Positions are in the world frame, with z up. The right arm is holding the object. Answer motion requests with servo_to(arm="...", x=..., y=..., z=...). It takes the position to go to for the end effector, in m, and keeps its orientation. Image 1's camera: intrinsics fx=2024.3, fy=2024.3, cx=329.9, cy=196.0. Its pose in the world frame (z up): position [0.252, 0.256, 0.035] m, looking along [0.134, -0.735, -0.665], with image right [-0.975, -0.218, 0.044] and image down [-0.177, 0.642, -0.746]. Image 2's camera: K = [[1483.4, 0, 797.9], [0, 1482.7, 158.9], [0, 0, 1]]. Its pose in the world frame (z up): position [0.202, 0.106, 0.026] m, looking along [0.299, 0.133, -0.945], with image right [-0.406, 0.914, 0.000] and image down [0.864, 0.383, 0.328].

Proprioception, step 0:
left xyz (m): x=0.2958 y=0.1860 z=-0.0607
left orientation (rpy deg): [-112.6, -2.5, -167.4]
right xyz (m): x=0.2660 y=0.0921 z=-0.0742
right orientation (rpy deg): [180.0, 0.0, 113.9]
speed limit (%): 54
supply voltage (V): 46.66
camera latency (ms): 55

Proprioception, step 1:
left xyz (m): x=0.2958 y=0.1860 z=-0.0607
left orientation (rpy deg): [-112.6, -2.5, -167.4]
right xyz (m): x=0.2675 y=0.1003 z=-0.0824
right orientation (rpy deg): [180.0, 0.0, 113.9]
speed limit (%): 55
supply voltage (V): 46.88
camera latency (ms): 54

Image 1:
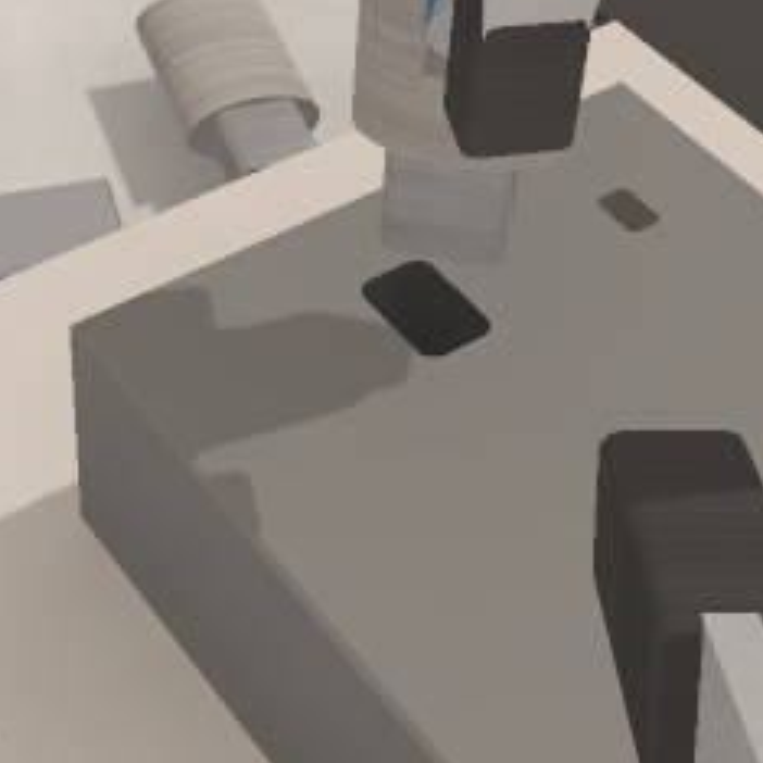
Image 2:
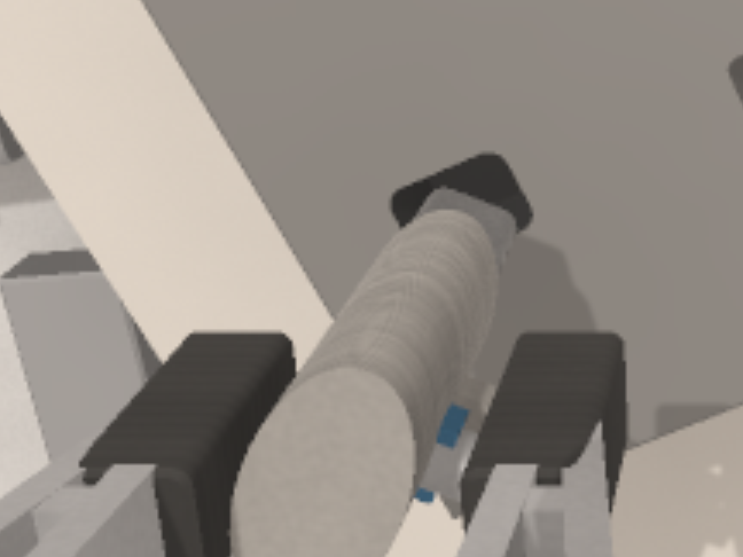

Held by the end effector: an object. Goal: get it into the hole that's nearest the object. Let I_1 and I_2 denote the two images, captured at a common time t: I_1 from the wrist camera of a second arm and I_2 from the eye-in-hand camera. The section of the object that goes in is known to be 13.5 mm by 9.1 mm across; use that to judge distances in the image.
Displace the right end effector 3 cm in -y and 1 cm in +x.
servo_to(arm="right", x=0.2775, y=0.0703, z=-0.0824)
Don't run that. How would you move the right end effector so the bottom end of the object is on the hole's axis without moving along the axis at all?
servo_to(arm="right", x=0.2690, y=0.0982, z=-0.0824)
